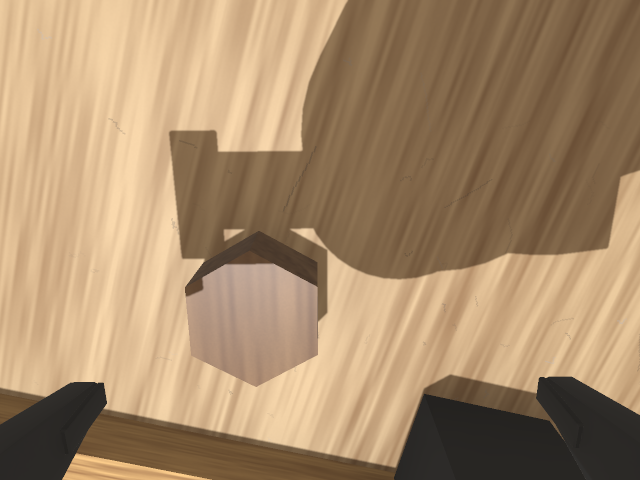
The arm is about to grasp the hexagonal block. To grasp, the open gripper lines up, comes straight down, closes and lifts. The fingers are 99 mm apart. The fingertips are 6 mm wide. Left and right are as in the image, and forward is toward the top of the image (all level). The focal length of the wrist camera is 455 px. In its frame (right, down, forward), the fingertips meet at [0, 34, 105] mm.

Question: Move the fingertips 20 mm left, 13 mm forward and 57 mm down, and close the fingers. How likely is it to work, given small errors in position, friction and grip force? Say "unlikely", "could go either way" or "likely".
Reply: could go either way

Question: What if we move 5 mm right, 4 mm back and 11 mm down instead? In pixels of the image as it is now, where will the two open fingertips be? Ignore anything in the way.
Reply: [145, 378] and [532, 373]

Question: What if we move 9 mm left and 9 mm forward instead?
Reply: [61, 358] and [502, 353]
